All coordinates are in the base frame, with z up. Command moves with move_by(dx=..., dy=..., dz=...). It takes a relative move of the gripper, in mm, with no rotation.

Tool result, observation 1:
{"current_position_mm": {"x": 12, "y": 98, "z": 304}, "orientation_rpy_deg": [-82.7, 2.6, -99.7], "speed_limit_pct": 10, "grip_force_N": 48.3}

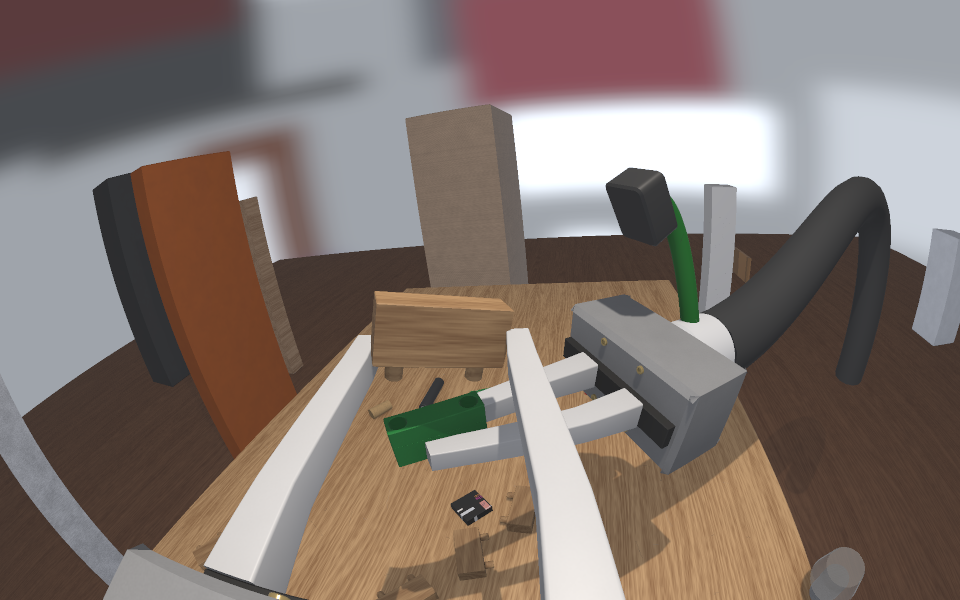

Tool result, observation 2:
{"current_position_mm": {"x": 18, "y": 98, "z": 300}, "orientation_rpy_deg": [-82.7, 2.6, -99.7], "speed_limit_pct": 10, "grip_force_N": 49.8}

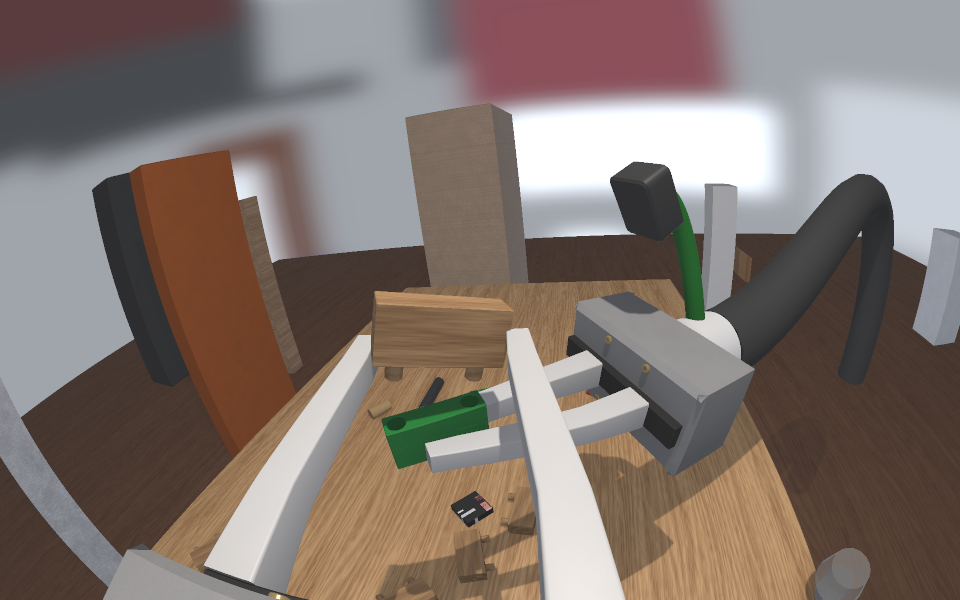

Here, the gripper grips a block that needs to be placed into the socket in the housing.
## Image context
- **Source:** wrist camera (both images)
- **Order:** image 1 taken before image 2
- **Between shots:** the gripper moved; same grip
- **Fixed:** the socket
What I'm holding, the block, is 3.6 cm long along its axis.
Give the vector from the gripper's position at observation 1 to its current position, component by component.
{"x": 6, "y": 0, "z": -4}
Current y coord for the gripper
98 mm
